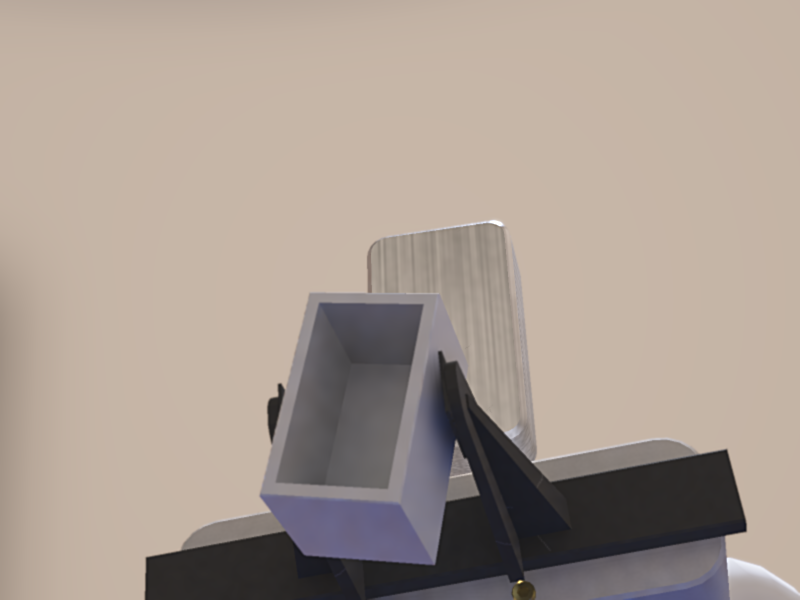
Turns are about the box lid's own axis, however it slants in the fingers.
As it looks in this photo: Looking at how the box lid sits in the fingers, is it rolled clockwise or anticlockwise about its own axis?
clockwise
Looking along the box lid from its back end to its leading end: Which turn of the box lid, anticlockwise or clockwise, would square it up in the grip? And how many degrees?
clockwise, 16°
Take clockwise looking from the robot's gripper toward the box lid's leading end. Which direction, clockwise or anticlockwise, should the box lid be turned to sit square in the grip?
clockwise
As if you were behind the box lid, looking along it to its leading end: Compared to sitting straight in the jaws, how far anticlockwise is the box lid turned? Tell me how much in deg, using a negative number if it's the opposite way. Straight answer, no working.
16
